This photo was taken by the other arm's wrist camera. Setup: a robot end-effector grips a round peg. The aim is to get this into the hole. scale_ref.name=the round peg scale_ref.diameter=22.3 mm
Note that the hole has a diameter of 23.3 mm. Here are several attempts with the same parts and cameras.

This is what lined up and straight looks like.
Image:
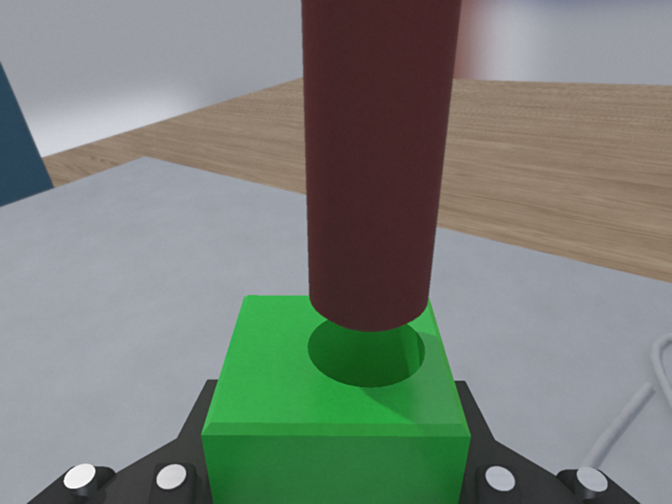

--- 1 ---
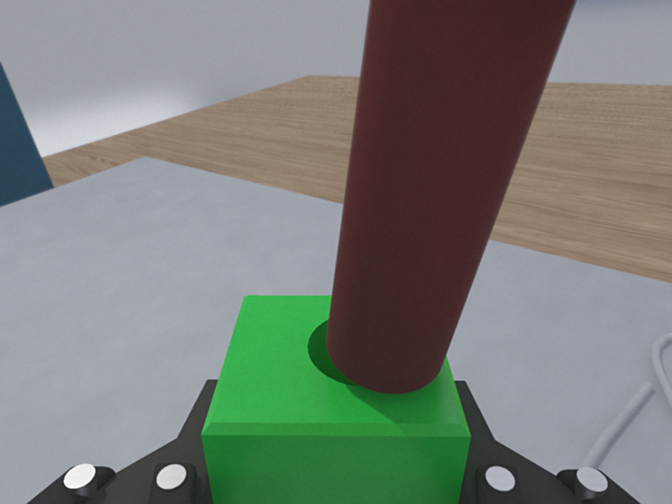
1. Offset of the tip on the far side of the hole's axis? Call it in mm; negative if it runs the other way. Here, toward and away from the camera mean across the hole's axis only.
-4
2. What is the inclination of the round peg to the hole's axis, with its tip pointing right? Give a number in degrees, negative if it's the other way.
-7
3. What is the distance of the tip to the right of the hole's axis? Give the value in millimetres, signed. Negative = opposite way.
3
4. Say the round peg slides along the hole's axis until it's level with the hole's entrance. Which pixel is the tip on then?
(382, 358)
